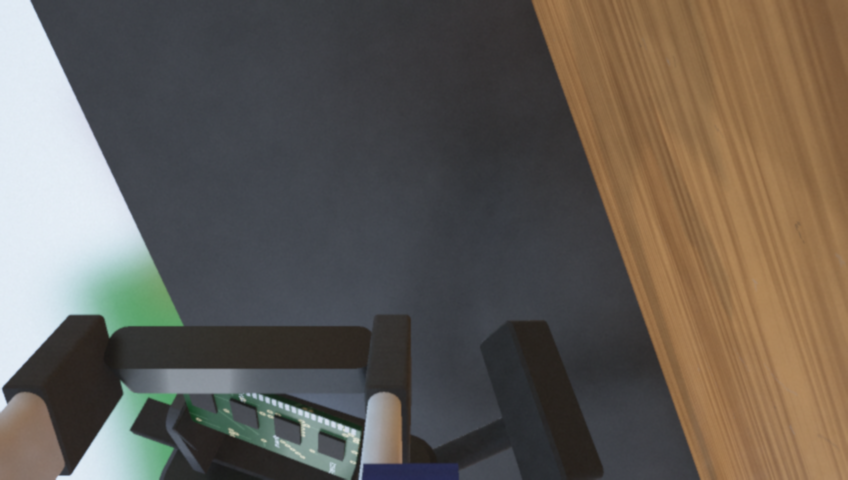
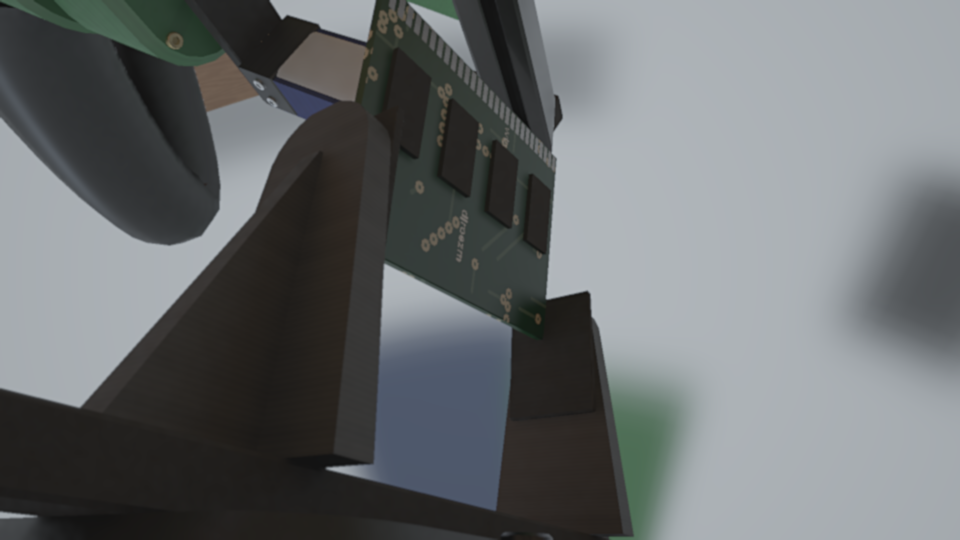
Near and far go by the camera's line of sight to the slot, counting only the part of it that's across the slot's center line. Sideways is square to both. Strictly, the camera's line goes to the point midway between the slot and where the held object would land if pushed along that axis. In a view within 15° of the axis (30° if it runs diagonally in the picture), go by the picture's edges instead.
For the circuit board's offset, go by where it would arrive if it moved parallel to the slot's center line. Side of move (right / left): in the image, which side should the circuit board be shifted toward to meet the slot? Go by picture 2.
Right
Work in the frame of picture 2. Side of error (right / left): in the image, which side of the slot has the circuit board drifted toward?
Left
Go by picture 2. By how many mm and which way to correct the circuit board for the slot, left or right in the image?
2.8 mm right
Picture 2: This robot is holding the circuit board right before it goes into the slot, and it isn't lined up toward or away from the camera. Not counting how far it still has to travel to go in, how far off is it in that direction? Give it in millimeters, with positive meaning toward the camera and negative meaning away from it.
+0.7 mm
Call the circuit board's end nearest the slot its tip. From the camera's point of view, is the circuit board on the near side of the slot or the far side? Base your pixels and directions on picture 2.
The near side.
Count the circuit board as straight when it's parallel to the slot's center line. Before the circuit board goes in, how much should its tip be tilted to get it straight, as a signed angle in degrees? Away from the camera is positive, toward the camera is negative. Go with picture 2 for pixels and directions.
+8°
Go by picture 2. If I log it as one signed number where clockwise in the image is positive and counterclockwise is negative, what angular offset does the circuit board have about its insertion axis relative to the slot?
-18°
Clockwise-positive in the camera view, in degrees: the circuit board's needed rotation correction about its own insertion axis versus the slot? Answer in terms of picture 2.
18°
